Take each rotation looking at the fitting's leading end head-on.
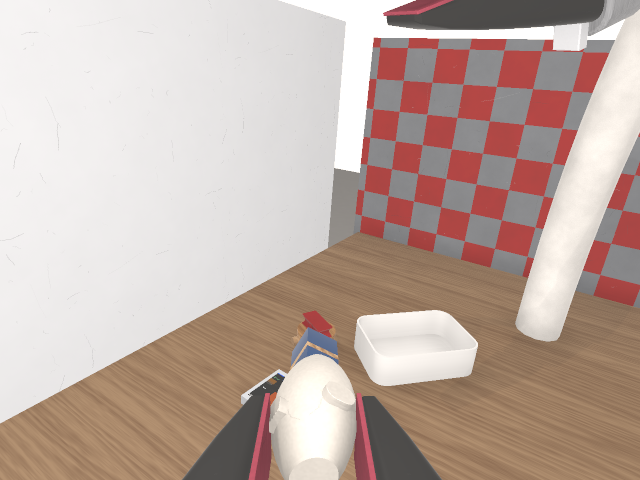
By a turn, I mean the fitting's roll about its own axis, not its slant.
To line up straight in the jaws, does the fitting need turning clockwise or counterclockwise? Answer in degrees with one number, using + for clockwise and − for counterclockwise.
29.1
